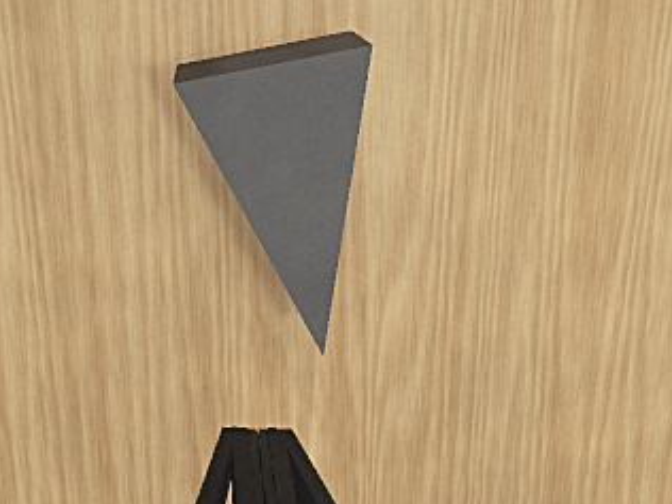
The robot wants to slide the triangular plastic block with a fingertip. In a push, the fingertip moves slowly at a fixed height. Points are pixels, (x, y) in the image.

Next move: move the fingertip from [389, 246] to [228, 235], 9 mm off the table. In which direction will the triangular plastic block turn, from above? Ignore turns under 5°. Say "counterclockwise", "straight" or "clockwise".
clockwise
